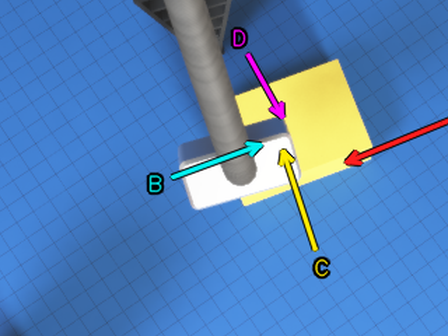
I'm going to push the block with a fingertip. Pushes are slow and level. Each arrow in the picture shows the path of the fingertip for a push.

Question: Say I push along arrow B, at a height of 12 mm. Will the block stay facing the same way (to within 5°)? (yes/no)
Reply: yes
